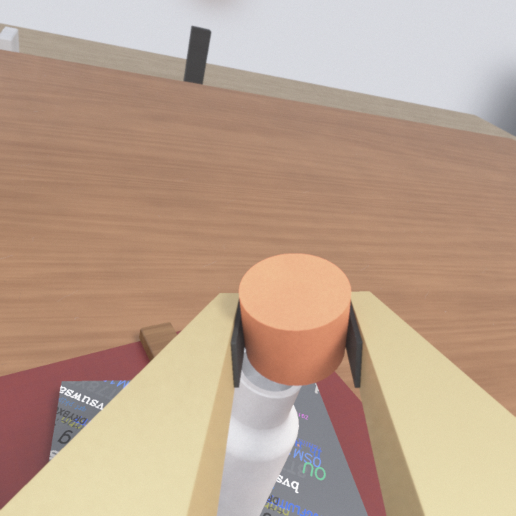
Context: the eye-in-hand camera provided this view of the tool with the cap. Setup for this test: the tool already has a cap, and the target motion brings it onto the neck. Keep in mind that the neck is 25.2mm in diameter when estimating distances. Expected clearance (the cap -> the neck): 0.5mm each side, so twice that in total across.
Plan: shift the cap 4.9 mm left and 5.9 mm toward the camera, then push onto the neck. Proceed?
No. That move goes the wrong way. Swing the cap's tail end 14° right and 11° away from the camera, pivoting on its bottom. Shift the cap 4.9 mm left and 5.9 mm away from the camera. Then push it straight on.
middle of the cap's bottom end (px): (294, 343)
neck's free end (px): (269, 367)
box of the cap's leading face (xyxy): [245, 308, 344, 386]
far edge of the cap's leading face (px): (305, 309)
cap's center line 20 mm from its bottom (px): (294, 298)
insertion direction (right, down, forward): [-0.24, 0.81, 0.54]
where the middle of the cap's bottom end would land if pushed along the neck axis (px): (278, 384)
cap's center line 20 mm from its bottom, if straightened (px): (314, 295)
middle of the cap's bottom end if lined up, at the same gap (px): (284, 326)
